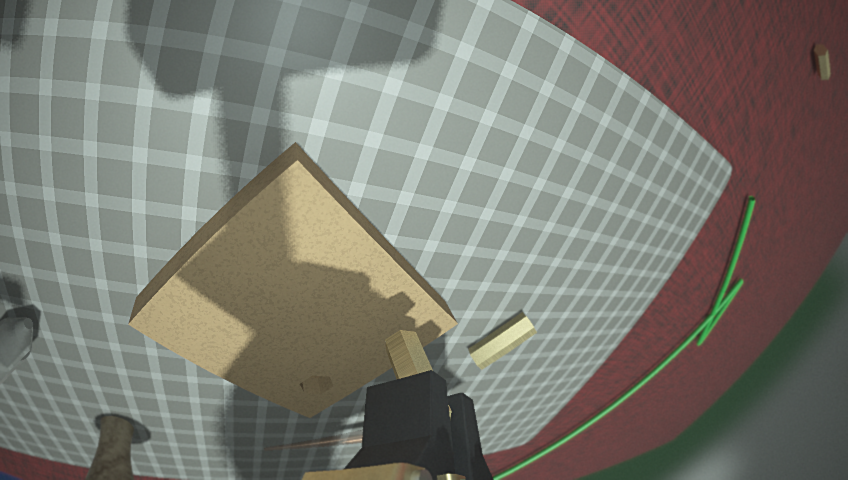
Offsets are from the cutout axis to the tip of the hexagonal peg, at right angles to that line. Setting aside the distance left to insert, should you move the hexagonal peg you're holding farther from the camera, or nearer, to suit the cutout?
Farther
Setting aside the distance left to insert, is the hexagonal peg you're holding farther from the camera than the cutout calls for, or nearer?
Nearer
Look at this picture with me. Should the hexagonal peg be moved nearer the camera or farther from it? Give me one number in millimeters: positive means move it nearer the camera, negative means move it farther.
-19.3 mm
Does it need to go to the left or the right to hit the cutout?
left
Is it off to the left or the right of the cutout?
right
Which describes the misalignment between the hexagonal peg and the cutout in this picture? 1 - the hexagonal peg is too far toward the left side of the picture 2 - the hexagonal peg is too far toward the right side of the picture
2
